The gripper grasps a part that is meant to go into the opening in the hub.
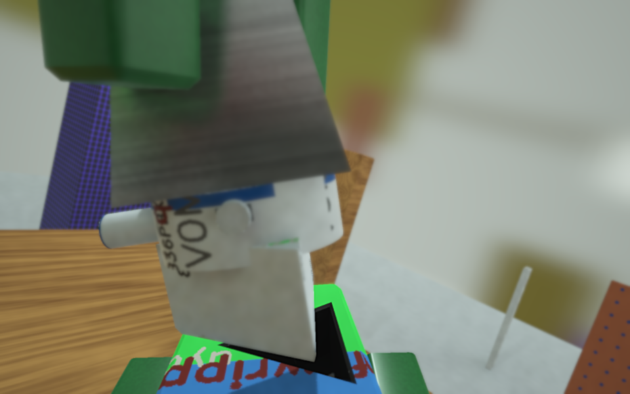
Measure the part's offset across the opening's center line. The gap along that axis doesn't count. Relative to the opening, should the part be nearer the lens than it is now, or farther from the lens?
Farther
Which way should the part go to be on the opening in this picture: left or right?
right
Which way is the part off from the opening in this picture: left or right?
left
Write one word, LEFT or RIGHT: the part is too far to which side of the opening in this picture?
LEFT
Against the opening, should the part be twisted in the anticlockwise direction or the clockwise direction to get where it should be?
anticlockwise
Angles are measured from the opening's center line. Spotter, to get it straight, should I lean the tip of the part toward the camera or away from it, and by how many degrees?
Away from the camera, 2°
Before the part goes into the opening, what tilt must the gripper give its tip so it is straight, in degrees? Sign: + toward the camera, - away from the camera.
-2°
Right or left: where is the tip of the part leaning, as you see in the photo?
right
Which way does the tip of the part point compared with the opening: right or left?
Right
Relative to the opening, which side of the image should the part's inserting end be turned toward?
Left
